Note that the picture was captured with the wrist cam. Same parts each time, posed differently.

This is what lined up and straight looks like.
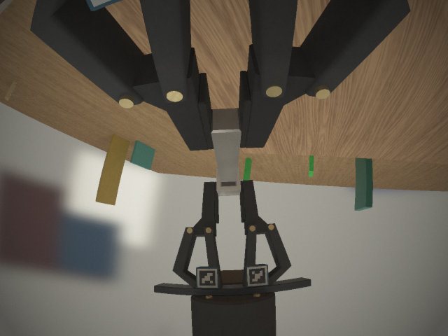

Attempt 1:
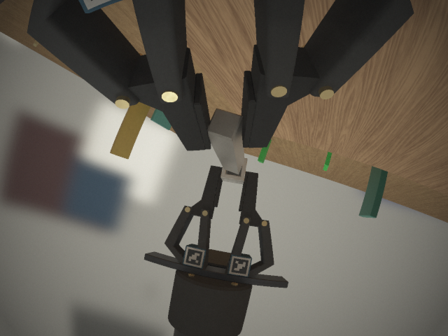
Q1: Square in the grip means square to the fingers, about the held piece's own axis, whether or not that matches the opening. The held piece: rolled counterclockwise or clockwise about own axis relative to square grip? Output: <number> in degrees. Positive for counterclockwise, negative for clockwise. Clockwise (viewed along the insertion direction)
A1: -24

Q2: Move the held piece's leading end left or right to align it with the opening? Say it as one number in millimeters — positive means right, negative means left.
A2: 0

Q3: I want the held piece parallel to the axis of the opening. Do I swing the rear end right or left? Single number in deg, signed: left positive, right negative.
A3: -3

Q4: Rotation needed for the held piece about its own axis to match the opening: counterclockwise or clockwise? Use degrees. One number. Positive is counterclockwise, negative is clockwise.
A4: 12

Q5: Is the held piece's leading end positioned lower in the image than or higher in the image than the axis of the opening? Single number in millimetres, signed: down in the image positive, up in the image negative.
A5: 0
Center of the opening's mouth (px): x=234, y=167
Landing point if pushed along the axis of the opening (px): x=234, y=167

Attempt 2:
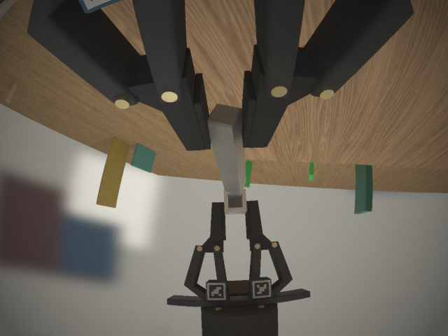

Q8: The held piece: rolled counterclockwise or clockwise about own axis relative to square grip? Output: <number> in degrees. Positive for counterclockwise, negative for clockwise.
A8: -24

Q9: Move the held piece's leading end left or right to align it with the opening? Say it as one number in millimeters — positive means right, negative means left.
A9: 0

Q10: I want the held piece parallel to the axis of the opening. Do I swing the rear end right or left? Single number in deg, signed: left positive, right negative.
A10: -5

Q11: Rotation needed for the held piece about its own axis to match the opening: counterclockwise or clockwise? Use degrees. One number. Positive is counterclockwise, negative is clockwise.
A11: 24

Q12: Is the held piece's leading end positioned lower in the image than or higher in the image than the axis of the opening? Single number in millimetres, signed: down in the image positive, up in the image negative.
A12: -5
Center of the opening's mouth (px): x=235, y=200
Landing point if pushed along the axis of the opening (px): x=234, y=194

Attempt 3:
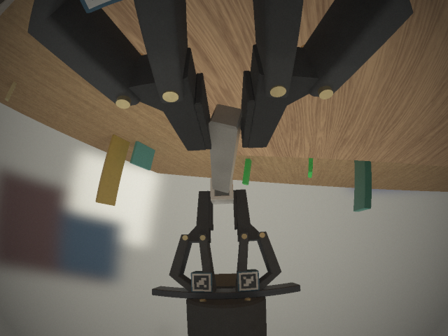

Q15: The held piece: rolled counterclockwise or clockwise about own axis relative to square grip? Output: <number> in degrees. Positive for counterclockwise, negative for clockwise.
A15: -17

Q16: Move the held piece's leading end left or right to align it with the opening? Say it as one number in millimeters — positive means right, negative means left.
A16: -2

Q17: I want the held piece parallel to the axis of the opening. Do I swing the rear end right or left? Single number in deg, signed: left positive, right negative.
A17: 4

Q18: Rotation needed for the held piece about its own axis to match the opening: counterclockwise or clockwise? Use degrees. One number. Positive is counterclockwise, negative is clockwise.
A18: 17

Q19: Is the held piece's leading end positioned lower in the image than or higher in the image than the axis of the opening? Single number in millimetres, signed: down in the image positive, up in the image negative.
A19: 2
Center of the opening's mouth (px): x=221, y=188
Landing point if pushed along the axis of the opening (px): x=223, y=190

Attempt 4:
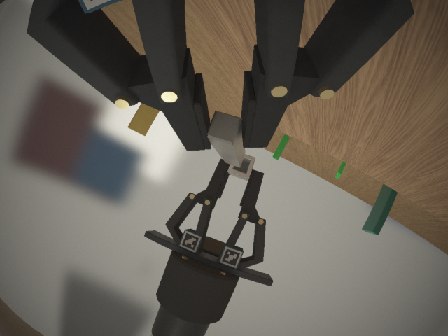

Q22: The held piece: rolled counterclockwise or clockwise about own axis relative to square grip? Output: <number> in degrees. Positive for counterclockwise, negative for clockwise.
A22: -22

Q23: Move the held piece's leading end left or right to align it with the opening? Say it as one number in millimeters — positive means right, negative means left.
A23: 5

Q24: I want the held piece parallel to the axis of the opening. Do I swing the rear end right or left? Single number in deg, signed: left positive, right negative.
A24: -1

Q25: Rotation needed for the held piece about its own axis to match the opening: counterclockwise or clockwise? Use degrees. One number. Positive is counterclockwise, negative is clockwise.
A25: 0

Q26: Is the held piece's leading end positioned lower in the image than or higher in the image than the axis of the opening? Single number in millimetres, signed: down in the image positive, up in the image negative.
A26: -2
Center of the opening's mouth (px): x=241, y=164
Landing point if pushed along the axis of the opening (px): x=236, y=162

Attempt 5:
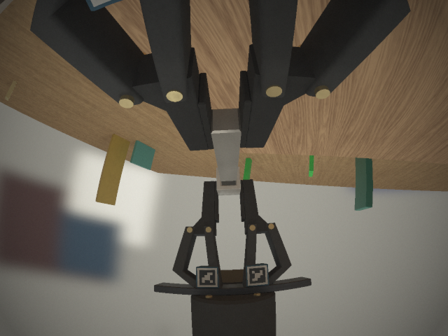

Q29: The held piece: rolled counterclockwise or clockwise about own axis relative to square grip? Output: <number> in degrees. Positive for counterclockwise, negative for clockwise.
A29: 0

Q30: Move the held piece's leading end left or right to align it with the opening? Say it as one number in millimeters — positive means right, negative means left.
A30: 0

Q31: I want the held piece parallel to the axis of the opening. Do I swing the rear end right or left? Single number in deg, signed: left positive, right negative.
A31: 0

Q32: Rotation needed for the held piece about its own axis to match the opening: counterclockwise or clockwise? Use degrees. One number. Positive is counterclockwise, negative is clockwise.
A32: 0

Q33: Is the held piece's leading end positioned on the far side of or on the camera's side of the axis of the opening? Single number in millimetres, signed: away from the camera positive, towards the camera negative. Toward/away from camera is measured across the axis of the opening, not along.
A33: 0
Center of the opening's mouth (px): x=228, y=177
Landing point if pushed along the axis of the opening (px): x=228, y=177

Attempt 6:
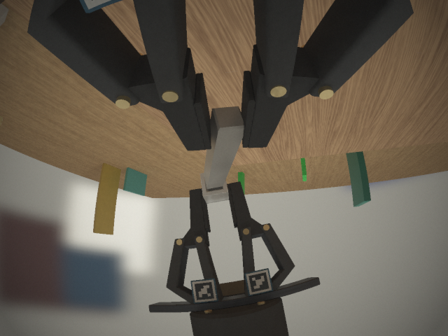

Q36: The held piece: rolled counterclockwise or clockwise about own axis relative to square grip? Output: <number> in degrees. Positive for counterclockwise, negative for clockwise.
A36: 12

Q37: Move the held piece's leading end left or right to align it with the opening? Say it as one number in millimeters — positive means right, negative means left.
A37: 0

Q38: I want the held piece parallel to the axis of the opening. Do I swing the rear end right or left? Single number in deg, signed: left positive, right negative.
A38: 10

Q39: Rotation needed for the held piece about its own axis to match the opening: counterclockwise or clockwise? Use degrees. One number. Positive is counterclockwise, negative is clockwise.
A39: -4

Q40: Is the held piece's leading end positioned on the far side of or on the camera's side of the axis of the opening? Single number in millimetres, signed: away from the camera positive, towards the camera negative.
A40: 0
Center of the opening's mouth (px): x=213, y=182
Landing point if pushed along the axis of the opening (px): x=213, y=182

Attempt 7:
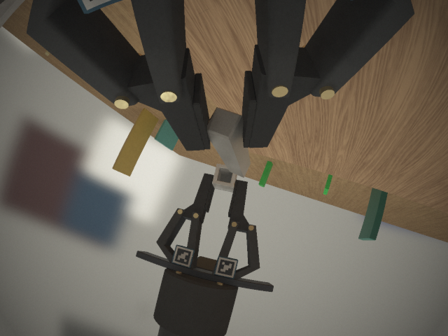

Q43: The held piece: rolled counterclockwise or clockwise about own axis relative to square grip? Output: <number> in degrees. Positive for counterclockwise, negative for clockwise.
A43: -29

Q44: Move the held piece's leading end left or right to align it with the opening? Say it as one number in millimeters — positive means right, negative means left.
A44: -13

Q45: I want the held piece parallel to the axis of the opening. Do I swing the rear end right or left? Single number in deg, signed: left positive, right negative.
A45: -7

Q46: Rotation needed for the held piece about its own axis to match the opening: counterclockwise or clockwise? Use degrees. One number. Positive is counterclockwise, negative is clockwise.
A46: 14

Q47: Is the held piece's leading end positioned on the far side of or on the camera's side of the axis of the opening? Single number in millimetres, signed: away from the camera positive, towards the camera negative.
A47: -3
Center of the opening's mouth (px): x=225, y=175
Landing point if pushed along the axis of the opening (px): x=239, y=177
